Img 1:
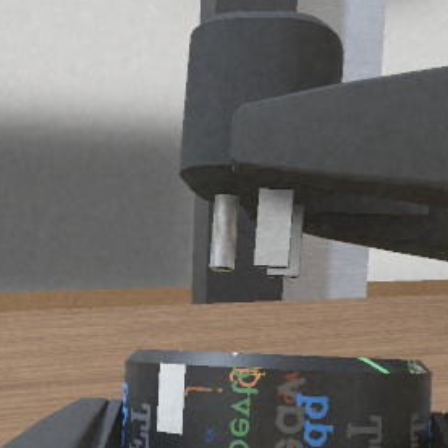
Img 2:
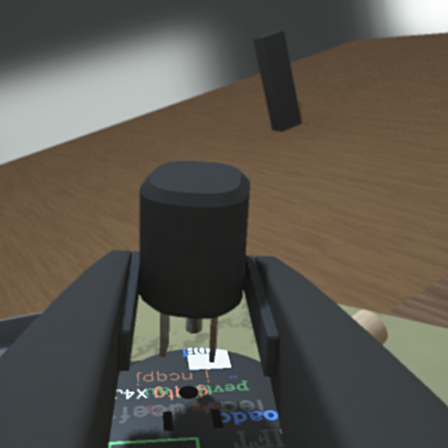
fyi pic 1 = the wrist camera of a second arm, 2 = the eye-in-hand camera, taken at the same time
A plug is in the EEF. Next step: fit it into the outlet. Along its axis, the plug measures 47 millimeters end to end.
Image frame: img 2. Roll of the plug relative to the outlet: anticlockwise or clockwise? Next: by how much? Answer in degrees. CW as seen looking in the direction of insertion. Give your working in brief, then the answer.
Across its tip, its midline runs from [164, 339] to [217, 344]
Matched to the outlet, that would run from [164, 342] to [217, 341]
So it's rolled about 13° clockwise
Final answer: Clockwise, 13°

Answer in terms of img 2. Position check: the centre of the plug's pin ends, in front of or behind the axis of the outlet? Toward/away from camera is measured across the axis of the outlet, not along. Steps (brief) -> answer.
Img 2: tip at [190, 342], outlet at [190, 406]
Img 1: tip at [251, 271], outlet at [279, 354]
Let g be the gap along the axis, d the offset away from img 2's camera, and s the offset to the right in img 2
s ≈ 0.1 mm
In img 2 it looks 16.0 mm out along the axis: 0.79 g + 0.62 d = 16.0
In img 1 it looks -5.9 mm across the axis (right is positive): -1.0 d + 0.05 s = -5.9
Solving: g = 15.6 mm, d = 5.9 mm
Final answer: Behind

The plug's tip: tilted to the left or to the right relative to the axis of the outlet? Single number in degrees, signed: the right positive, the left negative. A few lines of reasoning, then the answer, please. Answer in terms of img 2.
Tip at [190, 342]
30 mm back along its center line: [194, 239]
If it were straight, that would be at [190, 238]
The difference has a component of 3.4 px to the right
At about 3.93 px/mm, that's 3.4 / 3.93 = 0.9 mm
Its tail end leans asin(0.9 / 30) = 2° that way, so its tip points to the left
Final answer: -2

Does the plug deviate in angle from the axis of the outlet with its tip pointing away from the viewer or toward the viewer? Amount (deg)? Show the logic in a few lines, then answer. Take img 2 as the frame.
If it were straight, the plug would be seen about 58° from end-on
It's seen about 56° from end-on
Its tail end leans 58 - 56 = 2° toward the viewer, so its tip points away from the viewer
Final answer: Away, 2°
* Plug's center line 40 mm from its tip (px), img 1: [266, 70]
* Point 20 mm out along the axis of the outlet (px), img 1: [283, 250]
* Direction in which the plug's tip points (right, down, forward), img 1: [-0.07, 0.99, -0.09]
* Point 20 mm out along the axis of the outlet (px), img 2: [190, 340]
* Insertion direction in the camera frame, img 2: [0.01, 0.96, 0.27]
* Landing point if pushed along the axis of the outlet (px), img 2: [190, 392]
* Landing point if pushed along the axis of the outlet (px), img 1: [247, 353]

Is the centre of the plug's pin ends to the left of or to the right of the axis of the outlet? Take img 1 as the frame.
Left

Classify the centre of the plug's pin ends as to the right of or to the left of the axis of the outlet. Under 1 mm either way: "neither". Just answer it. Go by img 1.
Left
